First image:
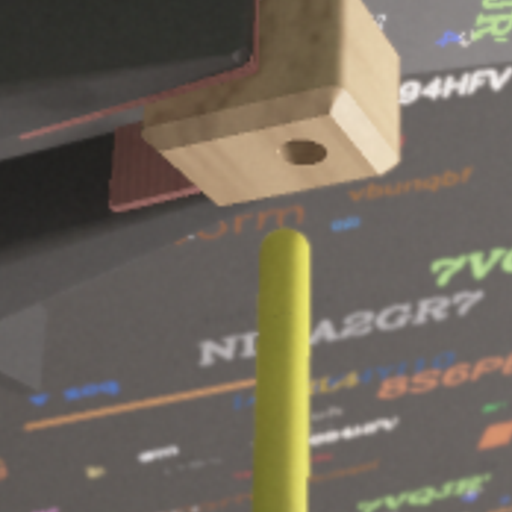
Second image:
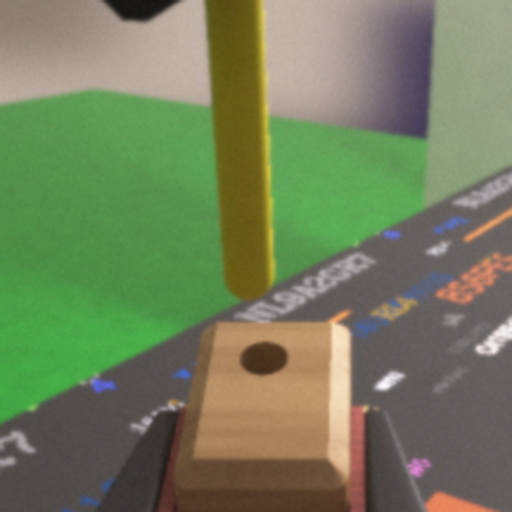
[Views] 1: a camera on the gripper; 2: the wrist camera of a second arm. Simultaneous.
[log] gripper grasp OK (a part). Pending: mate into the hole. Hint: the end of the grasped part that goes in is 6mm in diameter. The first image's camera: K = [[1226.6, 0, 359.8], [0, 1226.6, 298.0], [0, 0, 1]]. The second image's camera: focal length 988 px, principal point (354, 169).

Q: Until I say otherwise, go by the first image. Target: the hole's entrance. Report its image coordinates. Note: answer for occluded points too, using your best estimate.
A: (302, 152)

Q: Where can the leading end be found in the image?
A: (284, 231)

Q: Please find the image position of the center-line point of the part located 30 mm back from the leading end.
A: (279, 470)

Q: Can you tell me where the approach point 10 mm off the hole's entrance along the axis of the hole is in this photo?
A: (299, 223)

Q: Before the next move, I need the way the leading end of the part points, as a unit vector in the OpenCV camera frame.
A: [-0.01, -0.91, 0.41]

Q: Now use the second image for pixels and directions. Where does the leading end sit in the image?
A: (249, 295)

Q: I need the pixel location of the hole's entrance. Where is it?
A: (263, 358)

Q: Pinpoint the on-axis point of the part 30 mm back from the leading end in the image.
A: (237, 68)

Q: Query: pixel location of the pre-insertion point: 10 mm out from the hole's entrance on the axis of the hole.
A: (260, 296)

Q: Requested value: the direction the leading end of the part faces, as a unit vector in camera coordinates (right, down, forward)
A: [-0.01, 0.87, 0.50]

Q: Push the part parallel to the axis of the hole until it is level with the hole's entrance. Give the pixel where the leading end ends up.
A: (254, 365)

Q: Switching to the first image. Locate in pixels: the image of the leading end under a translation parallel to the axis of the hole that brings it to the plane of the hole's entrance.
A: (288, 150)

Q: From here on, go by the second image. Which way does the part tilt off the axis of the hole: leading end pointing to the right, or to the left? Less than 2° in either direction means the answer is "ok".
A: ok
